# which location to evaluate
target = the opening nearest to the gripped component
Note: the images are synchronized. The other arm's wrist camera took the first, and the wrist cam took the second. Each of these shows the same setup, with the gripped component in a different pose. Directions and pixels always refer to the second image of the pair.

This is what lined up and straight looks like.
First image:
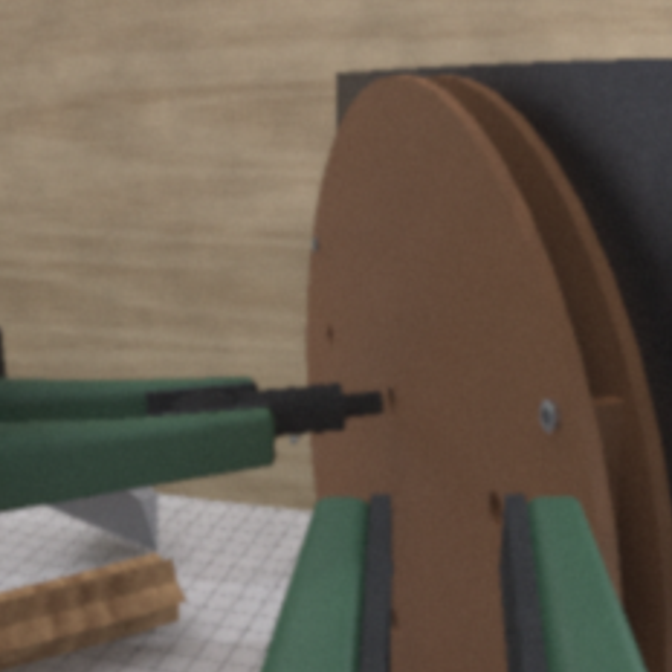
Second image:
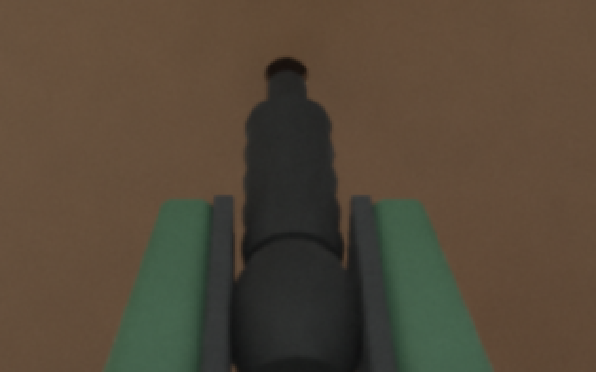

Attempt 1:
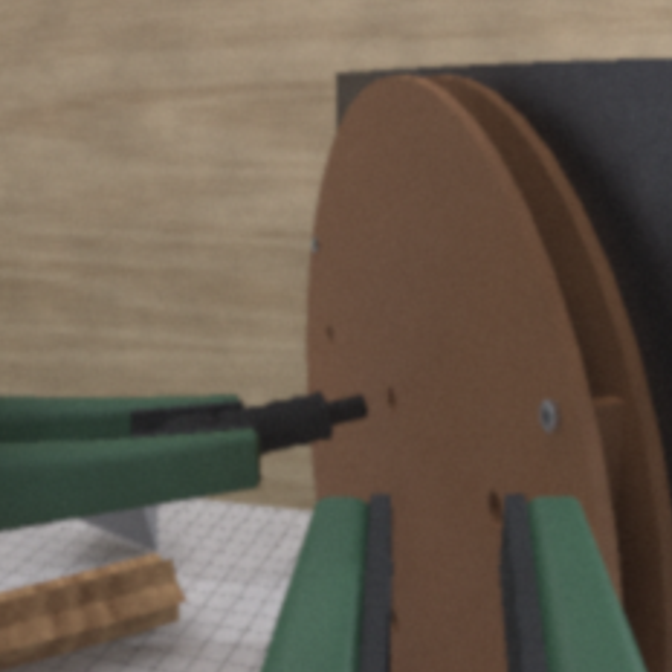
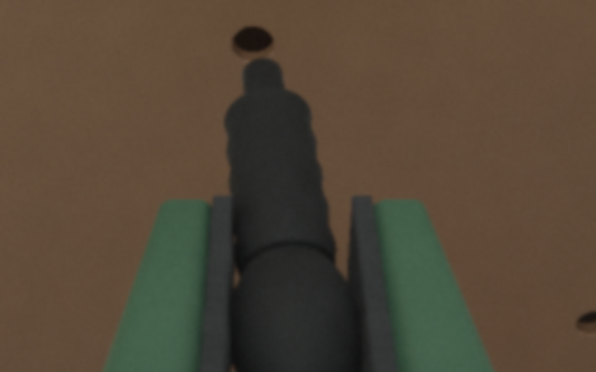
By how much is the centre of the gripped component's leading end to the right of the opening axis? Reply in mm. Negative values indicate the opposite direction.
1
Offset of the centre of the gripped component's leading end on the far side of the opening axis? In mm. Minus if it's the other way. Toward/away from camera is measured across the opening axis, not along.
0
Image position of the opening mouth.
(253, 44)
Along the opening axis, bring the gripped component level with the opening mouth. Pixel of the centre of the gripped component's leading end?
(261, 45)

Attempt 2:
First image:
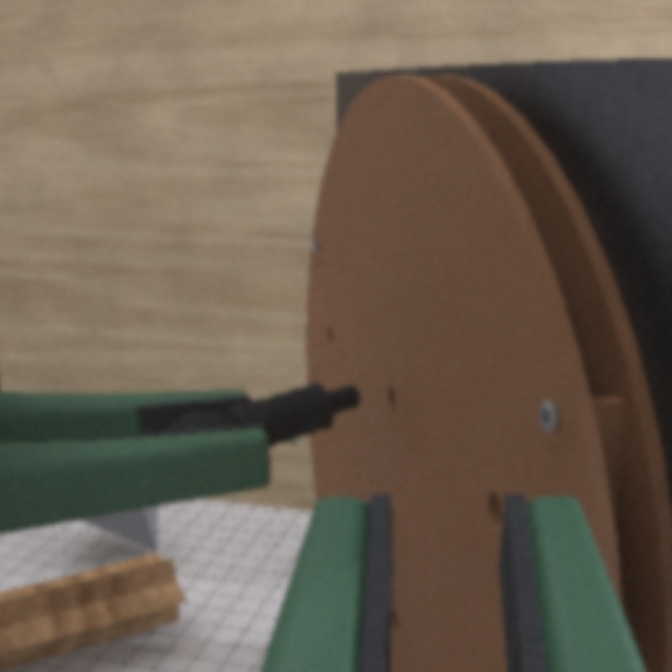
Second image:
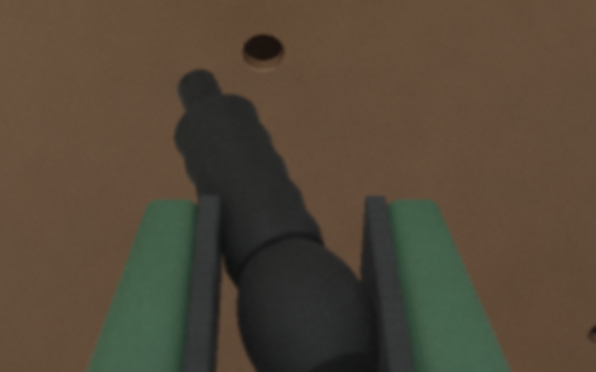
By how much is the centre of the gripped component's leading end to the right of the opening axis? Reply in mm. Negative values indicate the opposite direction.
-9
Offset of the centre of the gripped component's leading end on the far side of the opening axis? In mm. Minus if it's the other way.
2
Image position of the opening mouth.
(263, 53)
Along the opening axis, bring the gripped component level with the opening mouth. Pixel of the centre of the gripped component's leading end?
(199, 58)

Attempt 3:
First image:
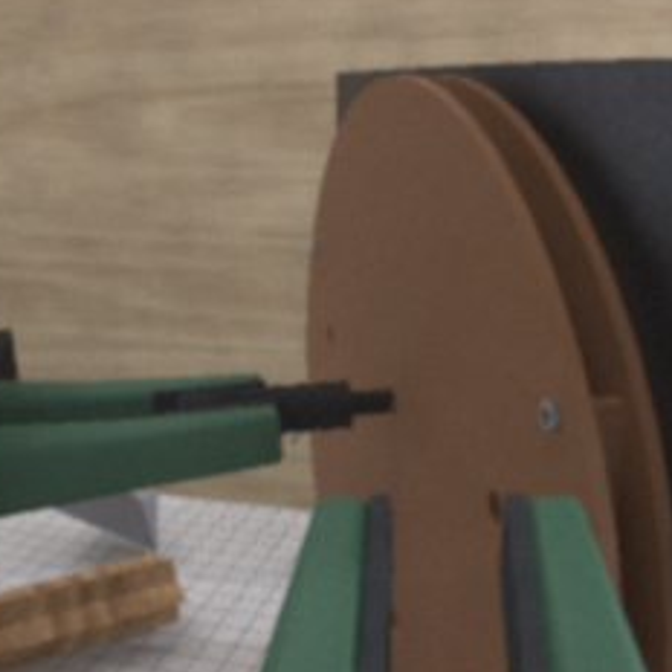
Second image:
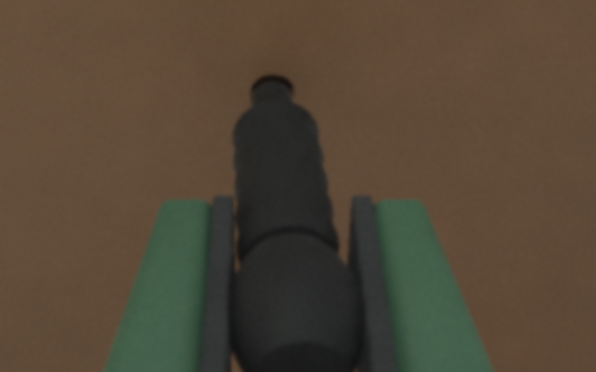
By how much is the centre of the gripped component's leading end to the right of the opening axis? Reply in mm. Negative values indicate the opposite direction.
0
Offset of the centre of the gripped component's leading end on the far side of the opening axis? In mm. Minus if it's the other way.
0
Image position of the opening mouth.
(272, 93)
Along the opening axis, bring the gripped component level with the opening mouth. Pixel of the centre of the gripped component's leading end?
(271, 93)
